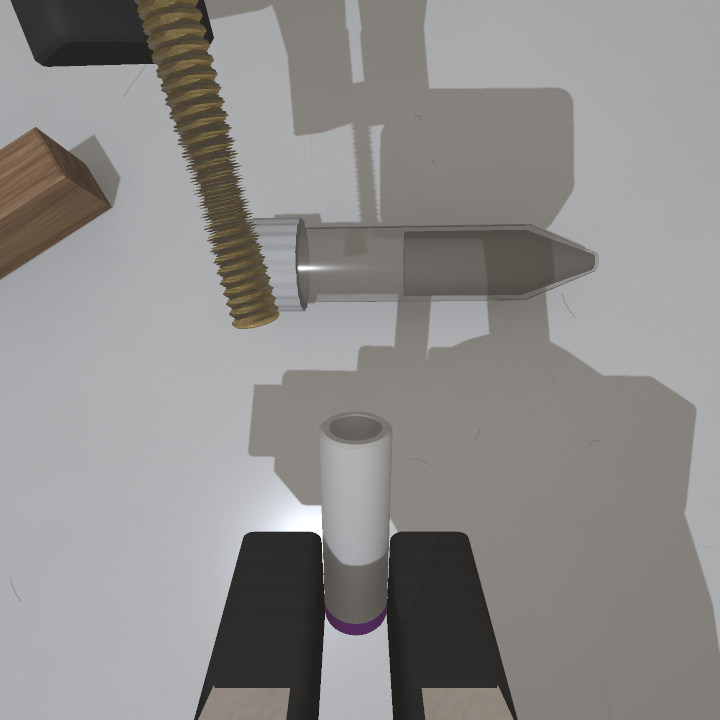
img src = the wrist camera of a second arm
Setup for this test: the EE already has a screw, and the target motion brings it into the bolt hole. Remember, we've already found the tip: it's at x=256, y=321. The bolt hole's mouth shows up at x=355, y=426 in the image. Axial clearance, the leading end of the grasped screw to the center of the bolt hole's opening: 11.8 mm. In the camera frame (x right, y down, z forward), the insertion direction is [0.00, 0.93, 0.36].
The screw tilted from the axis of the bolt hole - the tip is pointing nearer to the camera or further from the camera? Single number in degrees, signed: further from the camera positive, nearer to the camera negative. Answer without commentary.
0
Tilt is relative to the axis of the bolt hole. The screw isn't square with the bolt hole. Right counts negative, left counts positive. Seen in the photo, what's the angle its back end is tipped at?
11°
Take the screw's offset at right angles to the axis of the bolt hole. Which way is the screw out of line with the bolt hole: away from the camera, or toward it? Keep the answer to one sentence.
It is out of line away from the camera.
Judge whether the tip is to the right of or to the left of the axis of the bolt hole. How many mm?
11.4 mm left
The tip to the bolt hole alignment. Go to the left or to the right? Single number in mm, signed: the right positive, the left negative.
+11.4
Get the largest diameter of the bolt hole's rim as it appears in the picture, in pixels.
53
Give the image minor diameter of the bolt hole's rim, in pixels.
26
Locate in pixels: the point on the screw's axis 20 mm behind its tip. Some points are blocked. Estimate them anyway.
x=207, y=143
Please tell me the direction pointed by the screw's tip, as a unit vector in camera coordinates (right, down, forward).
[0.18, 0.91, 0.38]
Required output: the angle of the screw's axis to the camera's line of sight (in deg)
75
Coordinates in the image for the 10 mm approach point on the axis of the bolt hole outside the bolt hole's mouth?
x=355, y=349
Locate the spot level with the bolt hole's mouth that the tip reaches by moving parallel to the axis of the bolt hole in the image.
x=263, y=407
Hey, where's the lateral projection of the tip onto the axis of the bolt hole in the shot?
x=355, y=333
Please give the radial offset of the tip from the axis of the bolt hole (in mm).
13.1
